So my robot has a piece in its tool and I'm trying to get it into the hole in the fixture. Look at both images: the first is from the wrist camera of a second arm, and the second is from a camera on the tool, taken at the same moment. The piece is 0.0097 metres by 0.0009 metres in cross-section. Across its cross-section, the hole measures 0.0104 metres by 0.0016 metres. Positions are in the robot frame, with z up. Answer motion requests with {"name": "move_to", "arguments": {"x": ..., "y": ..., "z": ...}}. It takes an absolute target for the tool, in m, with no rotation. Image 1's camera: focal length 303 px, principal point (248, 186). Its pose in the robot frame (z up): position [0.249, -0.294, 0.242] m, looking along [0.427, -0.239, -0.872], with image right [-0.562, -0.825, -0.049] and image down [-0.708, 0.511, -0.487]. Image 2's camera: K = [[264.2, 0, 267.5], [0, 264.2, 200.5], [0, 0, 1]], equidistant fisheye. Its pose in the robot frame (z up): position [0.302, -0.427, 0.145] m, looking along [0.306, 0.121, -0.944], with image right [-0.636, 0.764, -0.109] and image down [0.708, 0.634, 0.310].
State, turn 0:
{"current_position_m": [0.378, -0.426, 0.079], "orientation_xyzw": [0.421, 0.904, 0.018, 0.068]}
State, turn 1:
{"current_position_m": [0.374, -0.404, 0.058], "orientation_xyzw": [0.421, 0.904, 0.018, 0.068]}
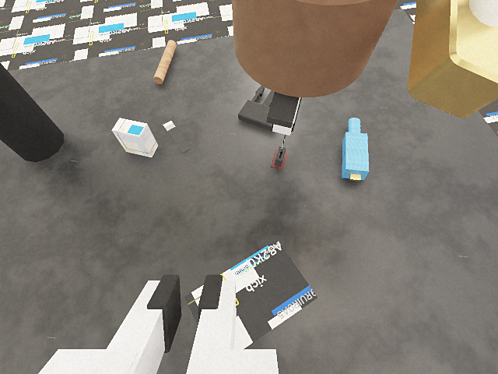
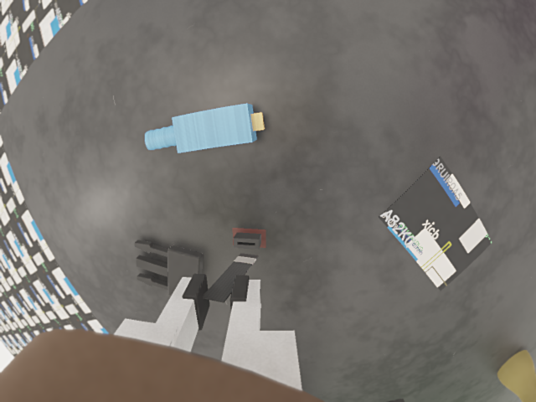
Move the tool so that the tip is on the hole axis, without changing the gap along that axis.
{"name": "move_to", "arguments": {"x": 0.377, "y": -0.408, "z": 0.058}}

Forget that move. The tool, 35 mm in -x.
{"name": "move_to", "arguments": {"x": 0.339, "y": -0.404, "z": 0.058}}
